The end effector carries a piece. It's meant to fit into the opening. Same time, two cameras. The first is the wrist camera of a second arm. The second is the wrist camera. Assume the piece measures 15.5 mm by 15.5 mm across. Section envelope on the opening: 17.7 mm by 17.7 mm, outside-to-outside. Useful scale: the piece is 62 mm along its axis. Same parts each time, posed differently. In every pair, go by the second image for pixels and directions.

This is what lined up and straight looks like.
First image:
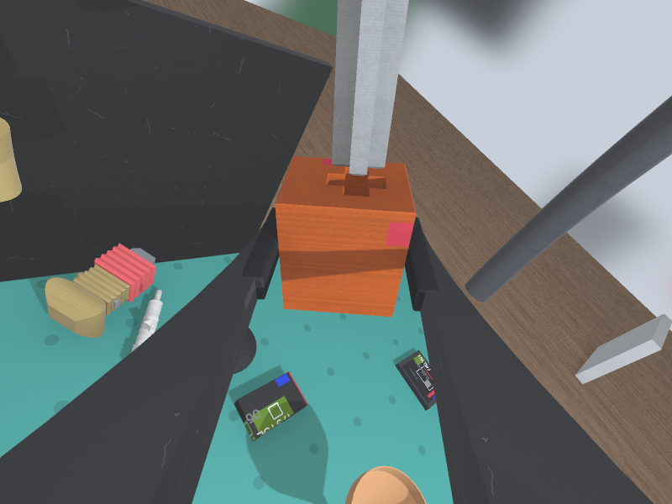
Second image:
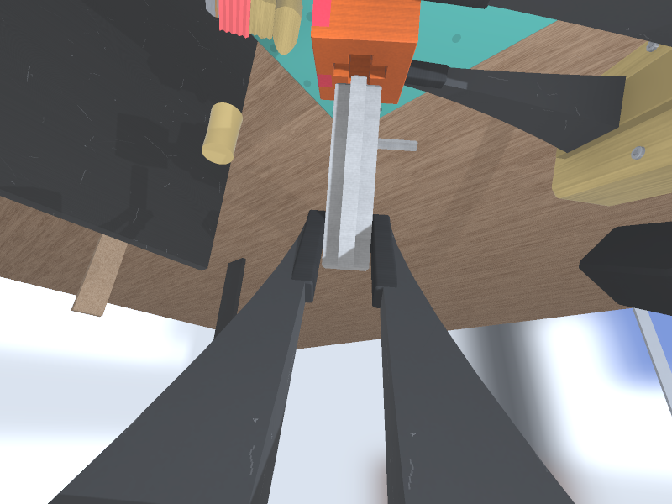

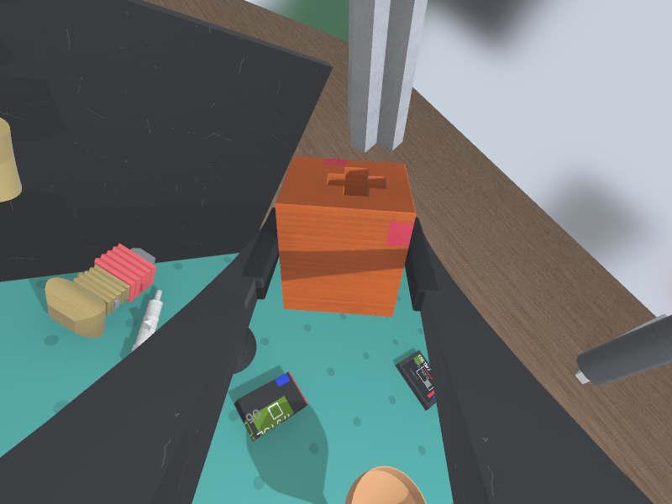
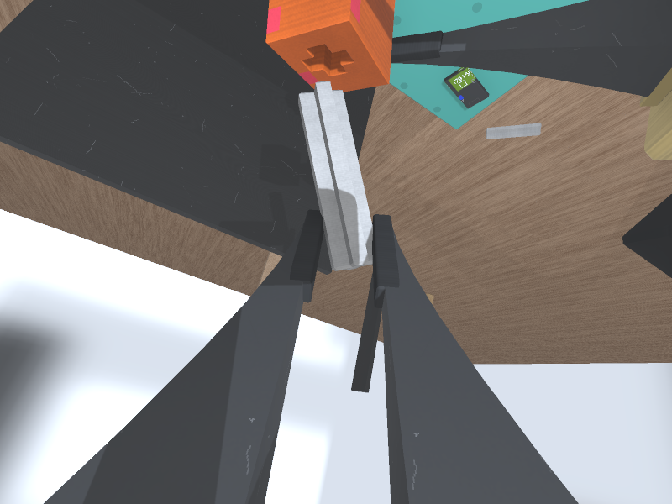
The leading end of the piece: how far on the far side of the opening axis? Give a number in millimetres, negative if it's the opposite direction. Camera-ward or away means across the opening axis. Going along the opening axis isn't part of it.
-3.4
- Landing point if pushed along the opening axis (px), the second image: (322, 55)

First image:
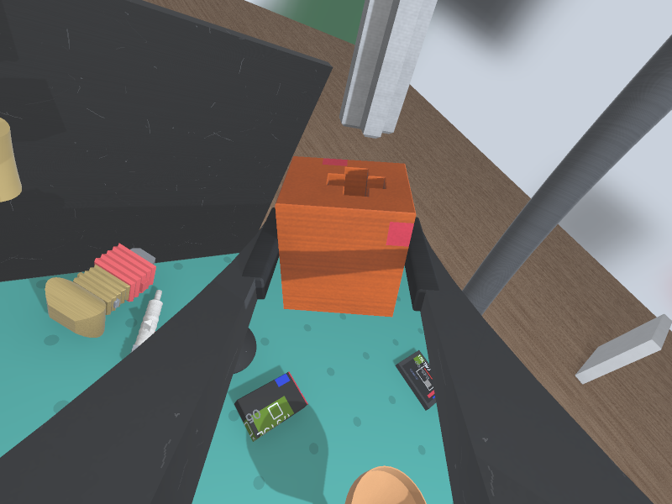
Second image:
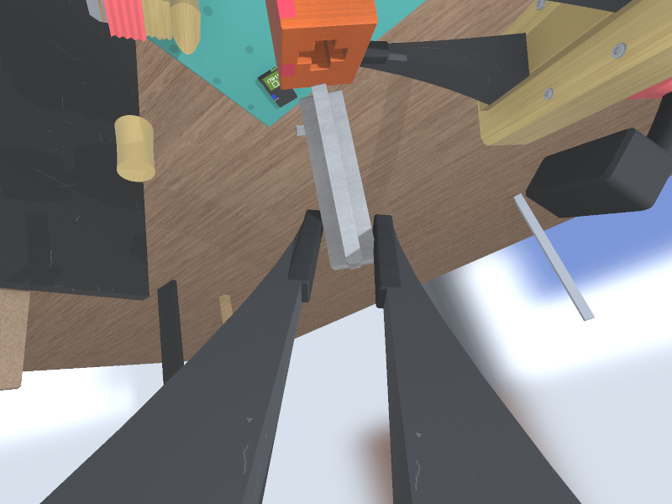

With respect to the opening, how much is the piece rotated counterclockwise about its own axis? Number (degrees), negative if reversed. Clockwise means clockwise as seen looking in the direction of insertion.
11

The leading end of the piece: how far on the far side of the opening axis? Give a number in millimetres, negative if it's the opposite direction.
-2.0
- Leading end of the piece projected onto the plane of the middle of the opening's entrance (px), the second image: (313, 55)

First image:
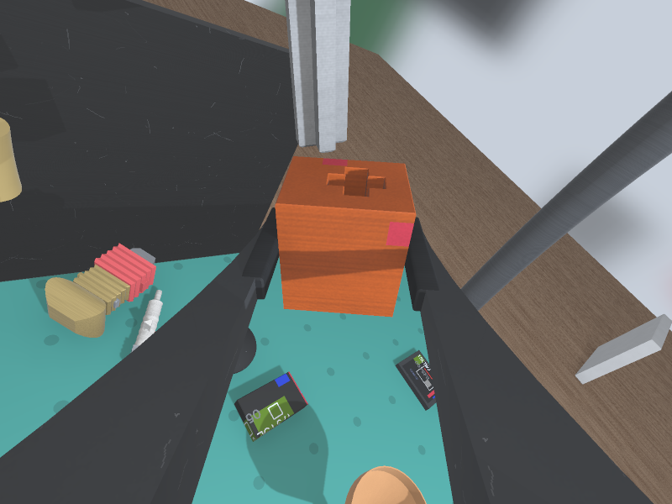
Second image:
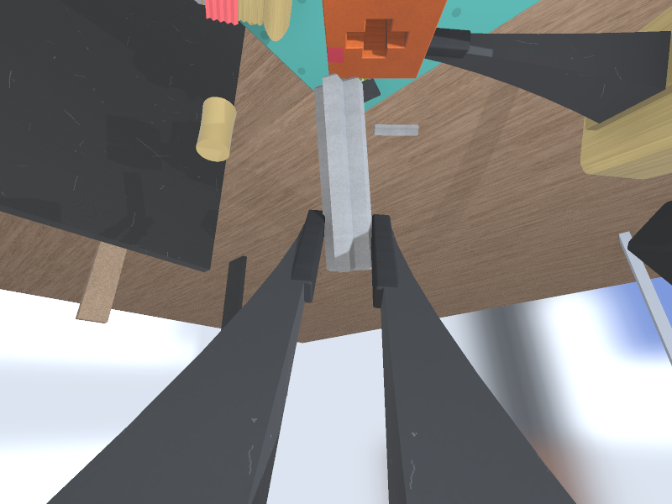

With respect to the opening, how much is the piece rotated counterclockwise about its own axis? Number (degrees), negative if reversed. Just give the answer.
19

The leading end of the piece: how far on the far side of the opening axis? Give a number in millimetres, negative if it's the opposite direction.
11.8
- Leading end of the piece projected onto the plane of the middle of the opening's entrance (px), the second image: (338, 63)
